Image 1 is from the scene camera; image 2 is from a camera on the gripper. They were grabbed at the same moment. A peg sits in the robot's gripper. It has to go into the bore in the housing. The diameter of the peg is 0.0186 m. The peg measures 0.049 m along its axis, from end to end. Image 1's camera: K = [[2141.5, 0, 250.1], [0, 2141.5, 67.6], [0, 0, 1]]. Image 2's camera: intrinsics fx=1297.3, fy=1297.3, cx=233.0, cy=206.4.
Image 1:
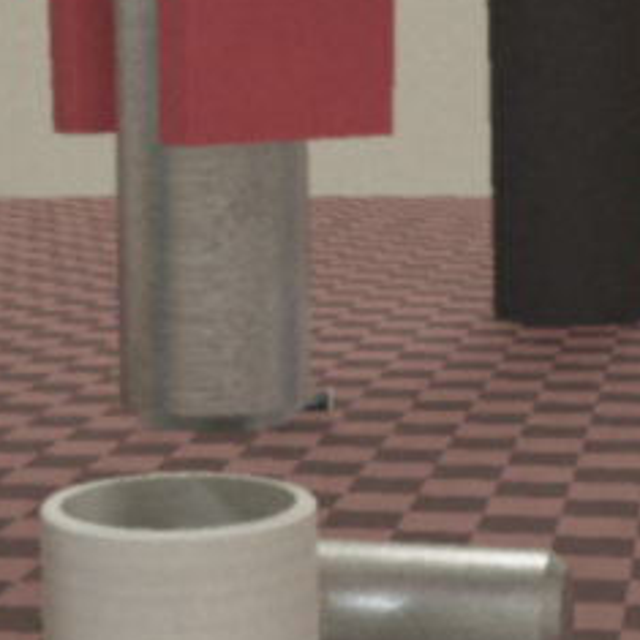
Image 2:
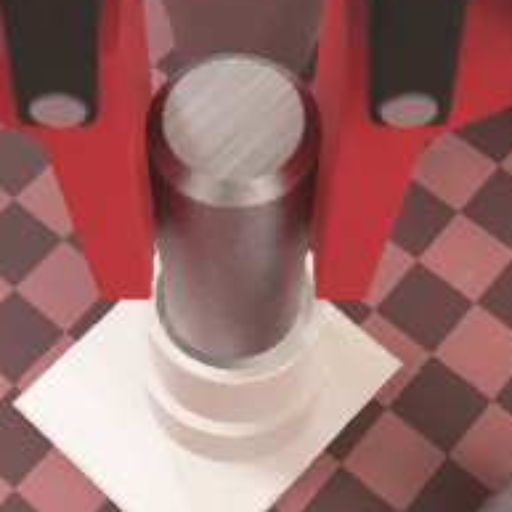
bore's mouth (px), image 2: (234, 294)
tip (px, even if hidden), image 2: (233, 300)
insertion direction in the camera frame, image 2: [0.00, 0.46, 0.89]

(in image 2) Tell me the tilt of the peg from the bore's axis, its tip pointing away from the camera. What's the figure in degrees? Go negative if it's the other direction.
+1

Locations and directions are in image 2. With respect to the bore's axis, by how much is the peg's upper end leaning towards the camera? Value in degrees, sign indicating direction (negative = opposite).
+1
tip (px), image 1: (215, 418)
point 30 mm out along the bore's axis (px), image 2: (234, 198)
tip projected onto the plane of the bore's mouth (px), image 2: (233, 321)

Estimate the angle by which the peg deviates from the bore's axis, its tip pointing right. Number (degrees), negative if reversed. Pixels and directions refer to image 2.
0
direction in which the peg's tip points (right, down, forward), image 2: [0.00, 0.45, 0.89]
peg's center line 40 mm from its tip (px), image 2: (233, 160)
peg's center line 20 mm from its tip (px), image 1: (212, 212)
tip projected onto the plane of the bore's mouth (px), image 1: (217, 496)
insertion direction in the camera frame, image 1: [0.02, 1.00, 0.03]
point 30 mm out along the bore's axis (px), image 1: (171, 190)
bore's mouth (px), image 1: (178, 501)

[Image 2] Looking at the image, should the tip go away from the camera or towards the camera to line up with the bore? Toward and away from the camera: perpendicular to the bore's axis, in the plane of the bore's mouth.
away

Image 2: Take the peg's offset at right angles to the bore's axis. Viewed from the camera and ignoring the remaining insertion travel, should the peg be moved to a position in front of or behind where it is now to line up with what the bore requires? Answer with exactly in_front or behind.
behind

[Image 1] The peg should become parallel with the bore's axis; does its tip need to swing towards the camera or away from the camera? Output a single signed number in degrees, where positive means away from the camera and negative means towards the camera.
0
